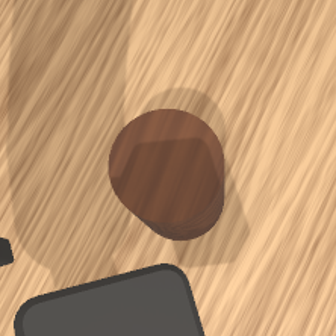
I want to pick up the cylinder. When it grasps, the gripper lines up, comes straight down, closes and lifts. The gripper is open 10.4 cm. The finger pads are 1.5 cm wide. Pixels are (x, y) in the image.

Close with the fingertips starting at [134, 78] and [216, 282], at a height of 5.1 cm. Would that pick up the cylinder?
Yes.
